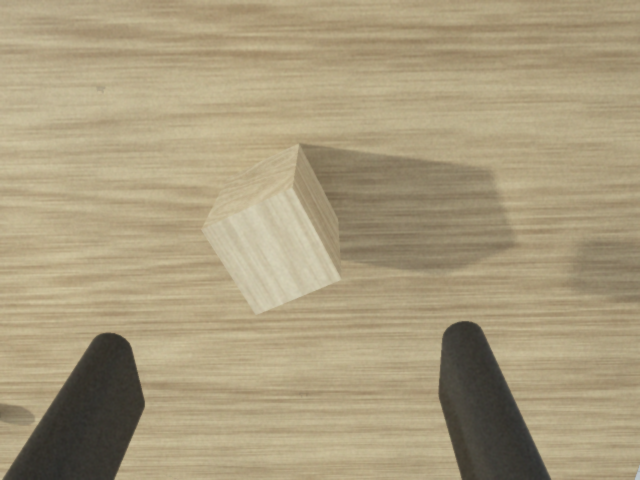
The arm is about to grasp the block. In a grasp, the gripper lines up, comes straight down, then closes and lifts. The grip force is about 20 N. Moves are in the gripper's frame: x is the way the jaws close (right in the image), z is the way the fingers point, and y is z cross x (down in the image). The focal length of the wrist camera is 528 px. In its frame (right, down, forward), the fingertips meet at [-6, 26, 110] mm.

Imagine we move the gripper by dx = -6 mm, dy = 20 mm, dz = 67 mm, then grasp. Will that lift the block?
No.

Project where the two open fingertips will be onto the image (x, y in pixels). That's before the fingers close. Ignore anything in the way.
[194, 289] and [377, 282]

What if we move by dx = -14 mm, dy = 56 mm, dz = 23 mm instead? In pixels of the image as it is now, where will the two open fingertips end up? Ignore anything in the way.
[152, 471] and [363, 465]

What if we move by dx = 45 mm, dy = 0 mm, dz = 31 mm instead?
[350, 288] and [592, 279]

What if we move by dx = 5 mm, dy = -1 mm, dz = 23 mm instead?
[191, 306] and [442, 298]

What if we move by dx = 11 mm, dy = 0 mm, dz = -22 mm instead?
[163, 456] and [531, 446]

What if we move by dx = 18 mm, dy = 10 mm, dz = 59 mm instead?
[261, 272] and [458, 265]
